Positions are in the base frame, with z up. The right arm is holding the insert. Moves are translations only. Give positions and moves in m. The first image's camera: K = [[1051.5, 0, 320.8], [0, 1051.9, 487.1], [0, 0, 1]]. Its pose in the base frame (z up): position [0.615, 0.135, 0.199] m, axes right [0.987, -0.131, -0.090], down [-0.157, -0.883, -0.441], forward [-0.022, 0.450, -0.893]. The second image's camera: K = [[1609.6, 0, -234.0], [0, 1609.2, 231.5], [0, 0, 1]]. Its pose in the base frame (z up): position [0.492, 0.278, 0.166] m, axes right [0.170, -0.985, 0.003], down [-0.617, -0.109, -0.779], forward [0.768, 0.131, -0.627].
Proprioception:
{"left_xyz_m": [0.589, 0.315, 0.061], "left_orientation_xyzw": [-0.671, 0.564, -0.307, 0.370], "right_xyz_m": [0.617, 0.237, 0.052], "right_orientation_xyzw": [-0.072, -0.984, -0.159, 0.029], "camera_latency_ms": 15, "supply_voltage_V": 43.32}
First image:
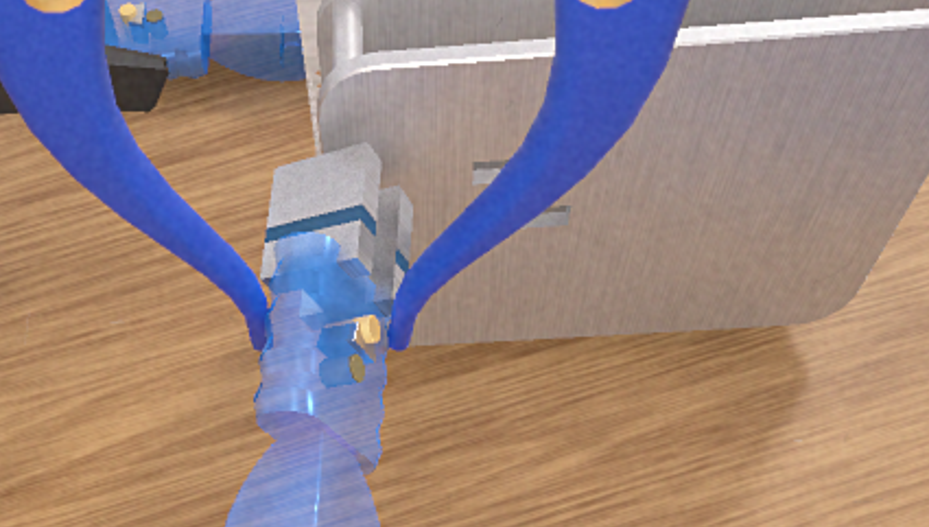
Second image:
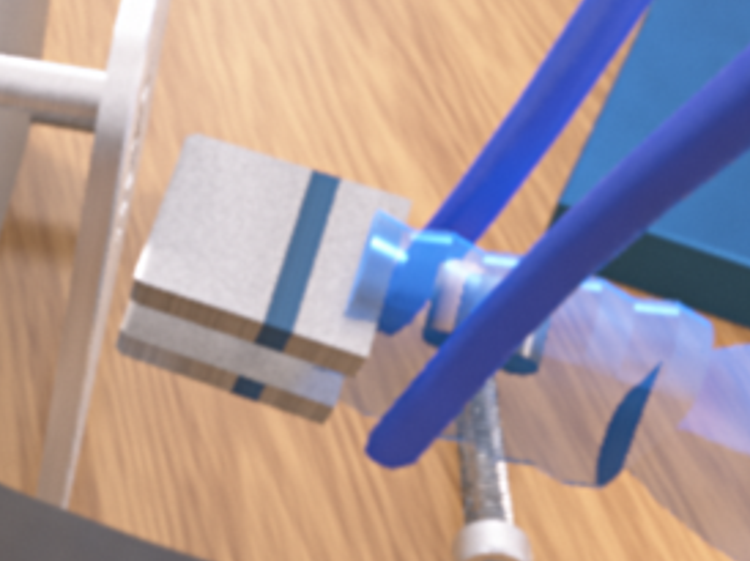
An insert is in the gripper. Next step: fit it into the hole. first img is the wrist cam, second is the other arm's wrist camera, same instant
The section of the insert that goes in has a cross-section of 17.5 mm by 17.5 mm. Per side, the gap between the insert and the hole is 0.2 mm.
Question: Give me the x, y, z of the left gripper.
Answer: [0.589, 0.315, 0.061]
